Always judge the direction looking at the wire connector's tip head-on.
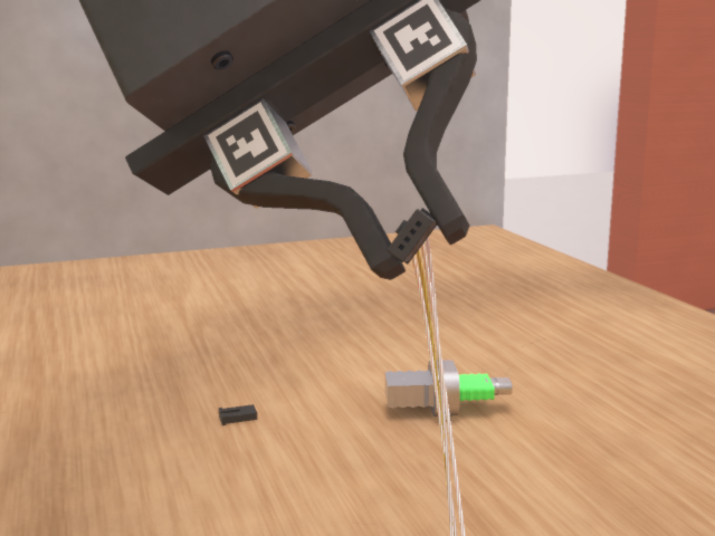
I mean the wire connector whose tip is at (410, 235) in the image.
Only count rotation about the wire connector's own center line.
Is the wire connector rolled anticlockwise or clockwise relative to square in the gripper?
Anticlockwise
